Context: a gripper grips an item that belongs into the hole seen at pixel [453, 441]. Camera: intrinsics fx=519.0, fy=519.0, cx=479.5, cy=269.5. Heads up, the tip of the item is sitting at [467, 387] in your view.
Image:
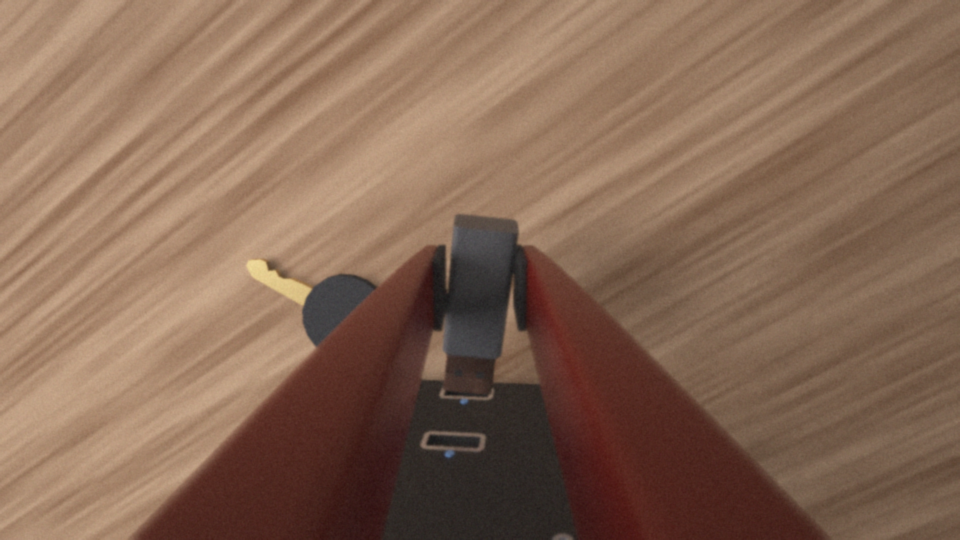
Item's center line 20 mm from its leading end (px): [475, 318]
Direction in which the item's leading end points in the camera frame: [-0.10, 0.91, 0.41]
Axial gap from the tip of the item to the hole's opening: 9 mm
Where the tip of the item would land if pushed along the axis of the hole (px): [467, 419]
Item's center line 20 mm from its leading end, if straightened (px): [466, 311]

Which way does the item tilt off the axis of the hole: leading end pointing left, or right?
Left

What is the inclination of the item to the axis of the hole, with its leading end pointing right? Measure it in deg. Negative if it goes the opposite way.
-6

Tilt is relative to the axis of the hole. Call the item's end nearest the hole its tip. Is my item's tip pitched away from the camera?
Yes.

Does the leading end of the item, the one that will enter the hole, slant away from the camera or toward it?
away

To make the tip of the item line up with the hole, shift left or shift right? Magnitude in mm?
Left, 4 mm

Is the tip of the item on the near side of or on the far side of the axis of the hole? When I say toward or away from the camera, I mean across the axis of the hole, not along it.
Far side

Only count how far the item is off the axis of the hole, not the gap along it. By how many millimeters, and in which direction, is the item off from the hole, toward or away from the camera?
10 mm away from the camera

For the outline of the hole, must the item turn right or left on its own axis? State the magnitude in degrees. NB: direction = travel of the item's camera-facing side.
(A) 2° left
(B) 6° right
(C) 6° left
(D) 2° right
C

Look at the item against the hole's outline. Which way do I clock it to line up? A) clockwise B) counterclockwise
A
